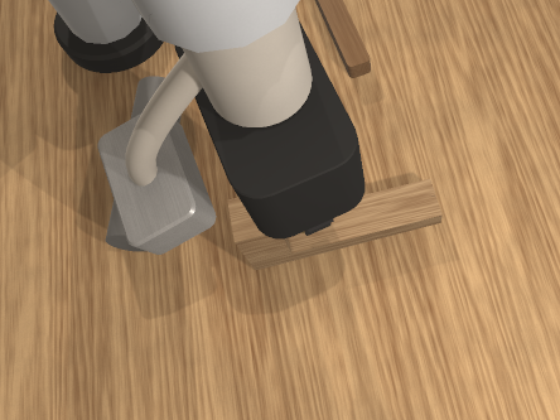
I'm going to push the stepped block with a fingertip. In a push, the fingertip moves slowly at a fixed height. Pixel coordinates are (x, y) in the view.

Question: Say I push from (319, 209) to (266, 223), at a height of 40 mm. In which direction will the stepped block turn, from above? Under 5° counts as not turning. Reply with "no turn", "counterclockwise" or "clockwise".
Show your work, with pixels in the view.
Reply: In the view, it goes mostly left.
The center of mass is at (313, 225). Projected to the push's height, it's at (309, 213).
The push's line passes through the center of mass.
Pushing left, through the center of mass, slides it with almost no turn.
Answer: no turn
